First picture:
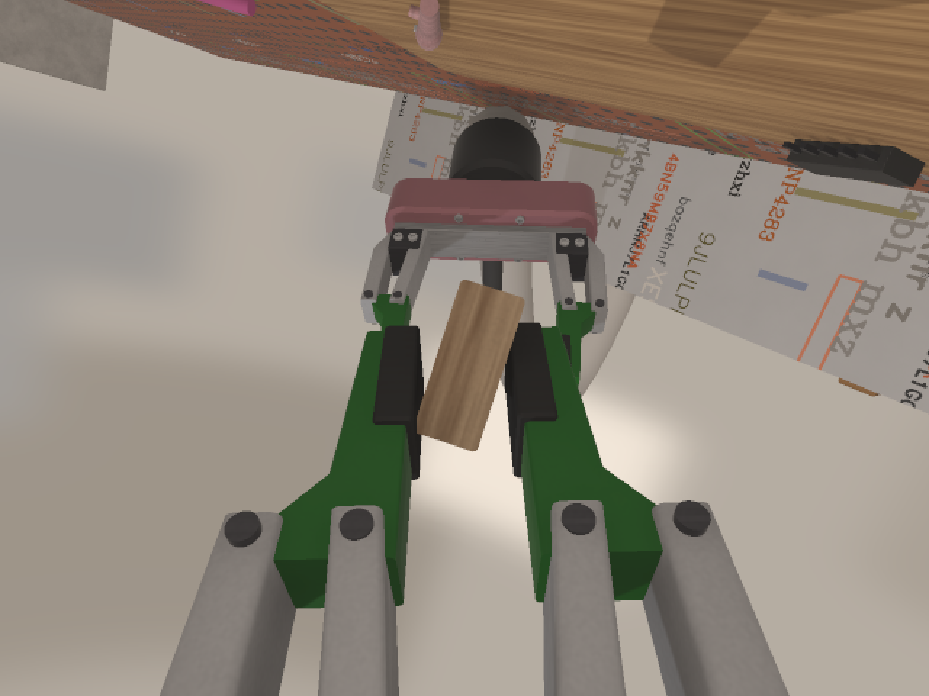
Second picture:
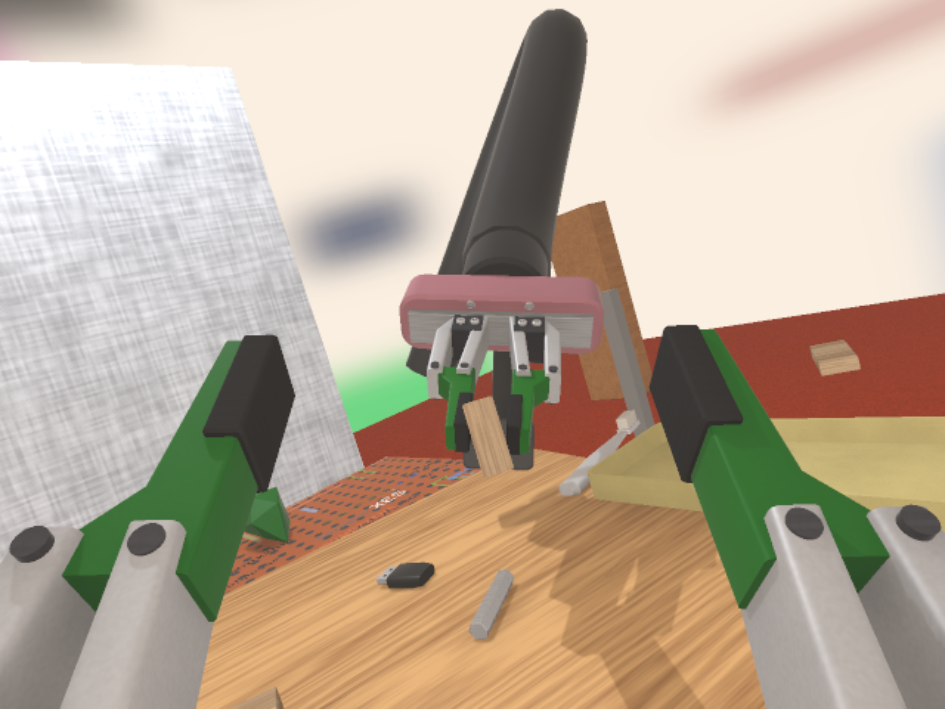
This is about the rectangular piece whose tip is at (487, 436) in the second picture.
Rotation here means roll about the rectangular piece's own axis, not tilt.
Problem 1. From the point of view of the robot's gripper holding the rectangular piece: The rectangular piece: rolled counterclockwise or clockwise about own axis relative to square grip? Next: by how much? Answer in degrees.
clockwise, 19 degrees
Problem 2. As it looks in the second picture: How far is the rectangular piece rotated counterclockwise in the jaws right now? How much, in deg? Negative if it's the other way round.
19
